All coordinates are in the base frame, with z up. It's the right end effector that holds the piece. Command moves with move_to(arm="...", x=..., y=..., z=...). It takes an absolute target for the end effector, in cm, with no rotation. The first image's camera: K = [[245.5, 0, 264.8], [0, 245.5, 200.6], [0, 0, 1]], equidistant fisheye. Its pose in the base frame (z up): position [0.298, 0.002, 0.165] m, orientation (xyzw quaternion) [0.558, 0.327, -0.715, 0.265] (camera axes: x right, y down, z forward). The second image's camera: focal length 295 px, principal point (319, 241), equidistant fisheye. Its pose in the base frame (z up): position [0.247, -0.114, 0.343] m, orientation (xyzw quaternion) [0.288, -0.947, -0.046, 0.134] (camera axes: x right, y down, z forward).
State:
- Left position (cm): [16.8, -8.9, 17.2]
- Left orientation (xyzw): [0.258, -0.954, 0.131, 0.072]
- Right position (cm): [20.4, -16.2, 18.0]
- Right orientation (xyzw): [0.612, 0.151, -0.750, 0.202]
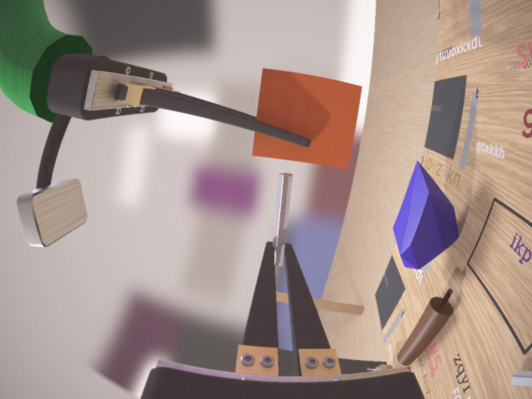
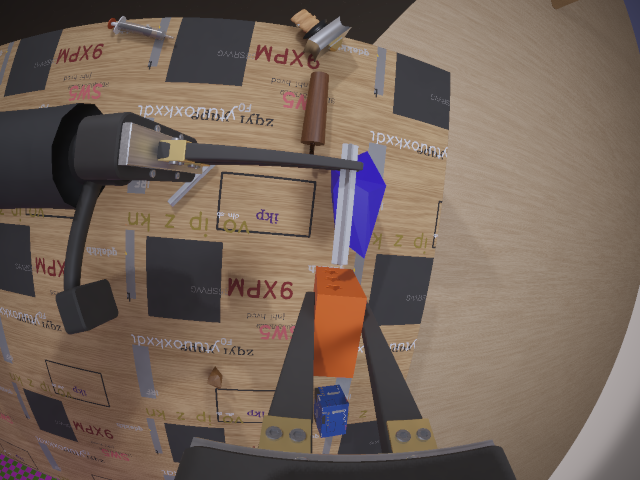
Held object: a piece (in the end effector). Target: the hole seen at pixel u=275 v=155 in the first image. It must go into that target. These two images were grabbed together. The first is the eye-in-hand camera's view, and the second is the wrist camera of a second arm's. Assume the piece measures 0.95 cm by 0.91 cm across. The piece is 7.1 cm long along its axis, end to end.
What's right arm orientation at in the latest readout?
[0.612, 0.151, -0.750, 0.202]
